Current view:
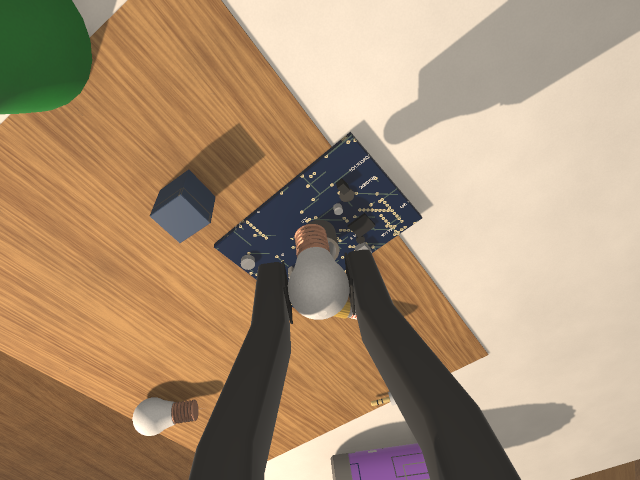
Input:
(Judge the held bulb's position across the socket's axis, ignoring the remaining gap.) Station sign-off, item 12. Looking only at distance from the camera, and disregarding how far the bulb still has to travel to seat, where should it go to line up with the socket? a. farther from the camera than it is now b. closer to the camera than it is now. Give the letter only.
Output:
a

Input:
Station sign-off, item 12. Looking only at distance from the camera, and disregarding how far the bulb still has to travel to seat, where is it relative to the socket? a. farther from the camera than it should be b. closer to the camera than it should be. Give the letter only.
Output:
b

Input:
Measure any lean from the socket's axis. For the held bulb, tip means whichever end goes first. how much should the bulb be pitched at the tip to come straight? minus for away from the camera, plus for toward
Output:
-10°

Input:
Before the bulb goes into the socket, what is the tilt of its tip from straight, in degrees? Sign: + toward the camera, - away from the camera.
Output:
+10°

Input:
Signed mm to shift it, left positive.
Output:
-4 mm
